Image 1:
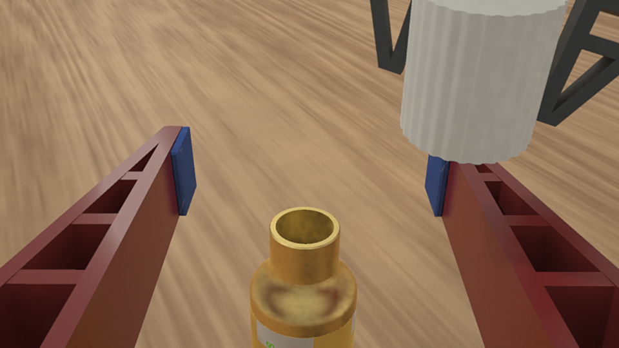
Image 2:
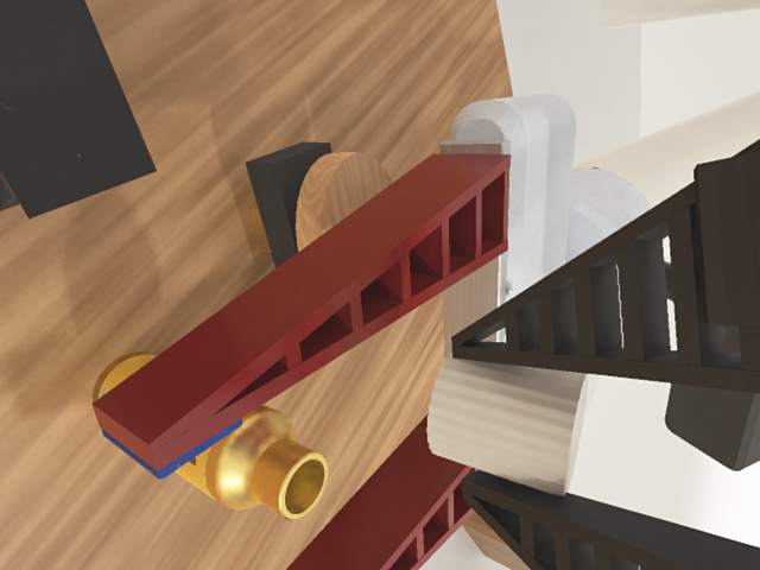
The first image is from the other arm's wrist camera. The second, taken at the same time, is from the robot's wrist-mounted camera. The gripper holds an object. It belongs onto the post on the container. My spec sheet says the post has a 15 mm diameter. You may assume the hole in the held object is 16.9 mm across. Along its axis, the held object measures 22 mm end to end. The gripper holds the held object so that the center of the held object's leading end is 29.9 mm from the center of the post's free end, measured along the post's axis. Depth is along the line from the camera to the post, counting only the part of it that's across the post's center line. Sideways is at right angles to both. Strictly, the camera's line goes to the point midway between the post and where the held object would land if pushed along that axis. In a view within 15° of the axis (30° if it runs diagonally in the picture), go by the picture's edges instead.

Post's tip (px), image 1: (304, 226)
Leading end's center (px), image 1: (464, 127)
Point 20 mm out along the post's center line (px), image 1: (306, 140)
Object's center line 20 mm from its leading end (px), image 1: (486, 5)
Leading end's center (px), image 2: (449, 399)
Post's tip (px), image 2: (305, 486)
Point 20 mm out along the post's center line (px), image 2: (377, 526)
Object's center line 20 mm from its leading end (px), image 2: (561, 430)
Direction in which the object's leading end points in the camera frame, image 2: [-0.86, -0.14, 0.48]
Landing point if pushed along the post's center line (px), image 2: (331, 360)
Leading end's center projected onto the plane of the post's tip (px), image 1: (437, 270)
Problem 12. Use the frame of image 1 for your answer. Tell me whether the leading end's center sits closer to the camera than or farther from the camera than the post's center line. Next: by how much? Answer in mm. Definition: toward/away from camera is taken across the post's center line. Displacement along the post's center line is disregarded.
Closer, 9.5 mm
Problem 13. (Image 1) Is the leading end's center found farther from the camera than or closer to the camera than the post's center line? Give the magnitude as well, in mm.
Closer, 9.5 mm
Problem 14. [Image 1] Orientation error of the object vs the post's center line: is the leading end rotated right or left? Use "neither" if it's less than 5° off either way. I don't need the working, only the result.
neither
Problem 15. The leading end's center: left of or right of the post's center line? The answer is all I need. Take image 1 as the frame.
Right
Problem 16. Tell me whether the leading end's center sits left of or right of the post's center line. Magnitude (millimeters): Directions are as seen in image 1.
Right, 26.9 mm
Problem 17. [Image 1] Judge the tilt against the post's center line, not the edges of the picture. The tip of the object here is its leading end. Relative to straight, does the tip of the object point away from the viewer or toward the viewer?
away
